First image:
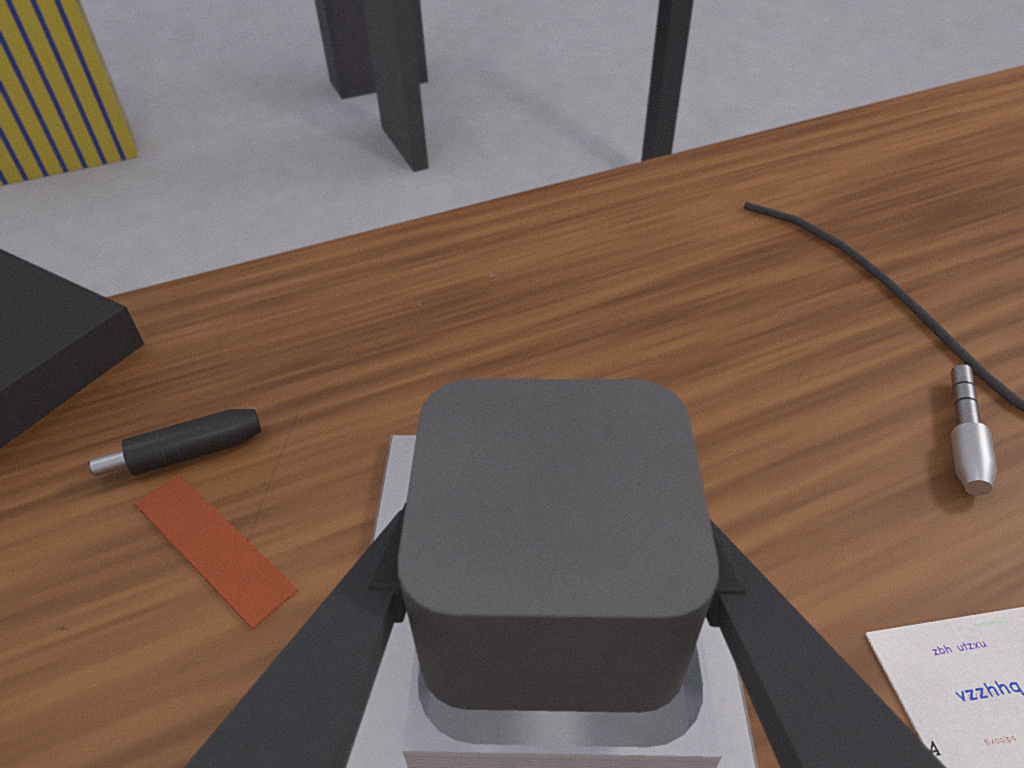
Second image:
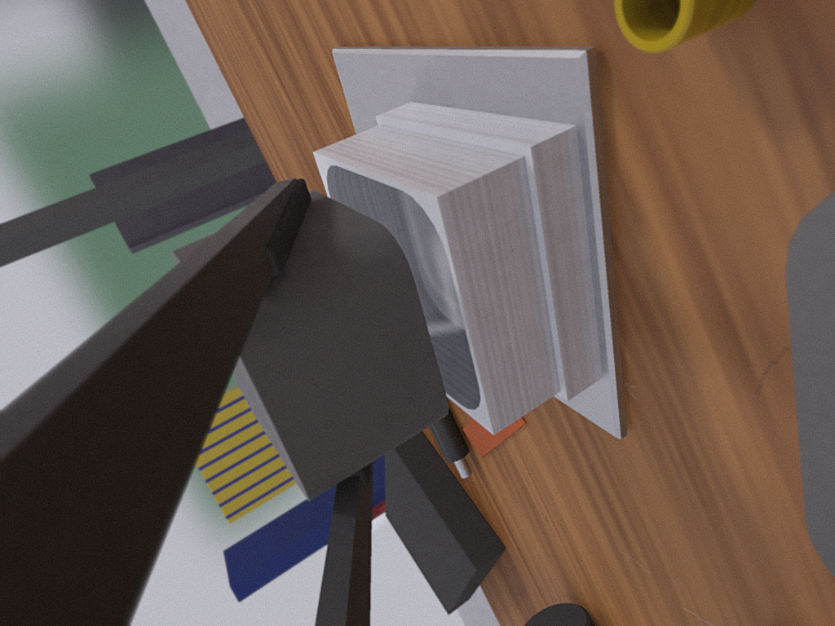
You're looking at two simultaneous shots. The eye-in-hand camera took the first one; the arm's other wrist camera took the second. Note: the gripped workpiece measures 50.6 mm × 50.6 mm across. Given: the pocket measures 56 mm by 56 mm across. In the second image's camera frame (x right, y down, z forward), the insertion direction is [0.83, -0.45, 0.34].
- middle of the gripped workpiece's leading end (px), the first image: (551, 587)
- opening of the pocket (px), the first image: (557, 607)
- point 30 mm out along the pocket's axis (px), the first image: (561, 525)
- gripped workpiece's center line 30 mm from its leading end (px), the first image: (554, 500)
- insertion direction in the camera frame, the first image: [0.02, 0.71, 0.71]
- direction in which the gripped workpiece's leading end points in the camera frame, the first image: [0.02, 0.71, 0.70]
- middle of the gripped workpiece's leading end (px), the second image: (376, 301)
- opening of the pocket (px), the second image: (398, 286)
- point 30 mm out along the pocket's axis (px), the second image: (286, 344)
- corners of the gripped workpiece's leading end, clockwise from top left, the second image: (302, 183), (401, 232), (456, 430), (360, 344)
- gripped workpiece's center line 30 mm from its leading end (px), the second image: (261, 360)
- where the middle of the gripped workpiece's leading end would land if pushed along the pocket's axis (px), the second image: (397, 289)
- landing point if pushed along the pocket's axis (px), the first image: (550, 602)
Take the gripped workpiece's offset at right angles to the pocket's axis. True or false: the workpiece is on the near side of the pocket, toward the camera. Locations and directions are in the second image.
False
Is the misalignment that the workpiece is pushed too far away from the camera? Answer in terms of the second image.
Yes
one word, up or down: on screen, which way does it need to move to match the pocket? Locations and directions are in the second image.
up
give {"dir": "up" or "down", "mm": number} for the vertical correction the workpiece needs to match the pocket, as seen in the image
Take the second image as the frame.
{"dir": "up", "mm": 0.8}
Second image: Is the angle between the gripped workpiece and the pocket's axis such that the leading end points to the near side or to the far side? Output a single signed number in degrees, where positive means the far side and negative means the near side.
0
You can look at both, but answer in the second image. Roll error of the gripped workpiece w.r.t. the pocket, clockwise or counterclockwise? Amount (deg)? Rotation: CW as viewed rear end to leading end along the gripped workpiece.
0 deg
